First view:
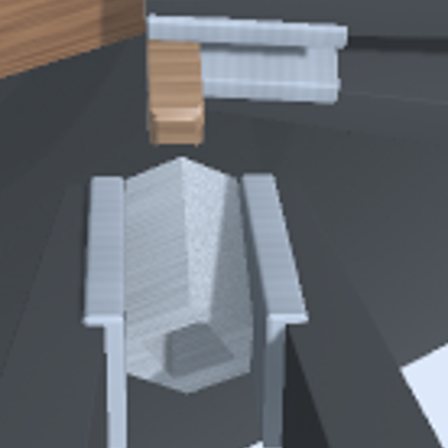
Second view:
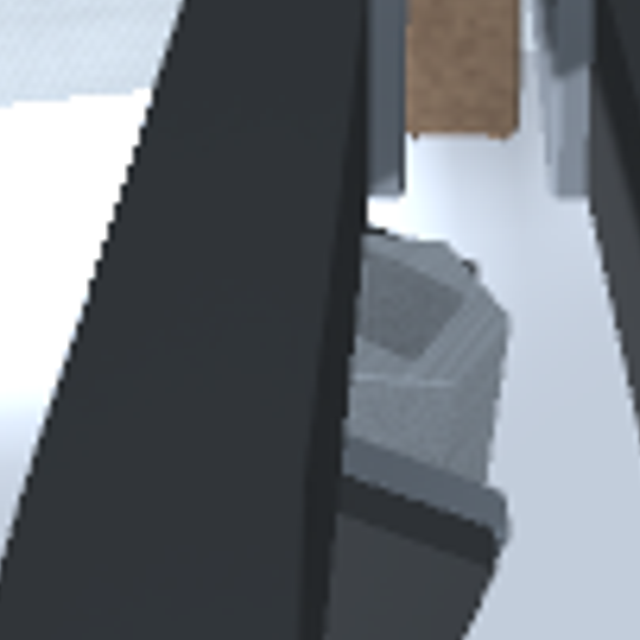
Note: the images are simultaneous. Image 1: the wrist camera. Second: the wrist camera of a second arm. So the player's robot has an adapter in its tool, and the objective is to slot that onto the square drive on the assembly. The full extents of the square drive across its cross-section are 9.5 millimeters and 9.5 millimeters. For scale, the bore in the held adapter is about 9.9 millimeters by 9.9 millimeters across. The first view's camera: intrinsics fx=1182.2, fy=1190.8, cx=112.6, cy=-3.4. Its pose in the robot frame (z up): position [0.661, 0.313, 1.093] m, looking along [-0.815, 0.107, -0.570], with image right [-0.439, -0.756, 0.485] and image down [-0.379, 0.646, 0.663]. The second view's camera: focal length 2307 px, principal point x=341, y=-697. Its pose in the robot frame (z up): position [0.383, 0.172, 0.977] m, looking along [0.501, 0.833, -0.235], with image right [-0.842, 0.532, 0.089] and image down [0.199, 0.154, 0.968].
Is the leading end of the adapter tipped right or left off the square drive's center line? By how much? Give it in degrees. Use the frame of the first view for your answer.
0°

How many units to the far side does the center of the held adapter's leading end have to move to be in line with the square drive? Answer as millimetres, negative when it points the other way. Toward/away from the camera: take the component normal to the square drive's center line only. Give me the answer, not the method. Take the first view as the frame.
5

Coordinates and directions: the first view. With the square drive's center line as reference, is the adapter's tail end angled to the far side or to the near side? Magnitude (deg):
Near side, 6°

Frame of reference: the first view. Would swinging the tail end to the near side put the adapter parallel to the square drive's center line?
No

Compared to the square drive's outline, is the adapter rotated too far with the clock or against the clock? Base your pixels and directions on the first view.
against

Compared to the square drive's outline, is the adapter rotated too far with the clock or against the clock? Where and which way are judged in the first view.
against
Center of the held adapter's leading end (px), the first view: x=180, y=201
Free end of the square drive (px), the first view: x=176, y=132
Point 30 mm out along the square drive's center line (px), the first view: x=184, y=284
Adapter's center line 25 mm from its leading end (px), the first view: x=187, y=333
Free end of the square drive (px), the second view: x=457, y=113
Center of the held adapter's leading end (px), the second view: x=390, y=303
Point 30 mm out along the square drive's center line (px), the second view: x=453, y=425
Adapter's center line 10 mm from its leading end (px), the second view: x=377, y=404
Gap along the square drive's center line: 18 mm
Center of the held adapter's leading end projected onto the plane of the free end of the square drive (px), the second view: x=391, y=111
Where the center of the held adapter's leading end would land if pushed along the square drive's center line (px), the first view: x=175, y=112
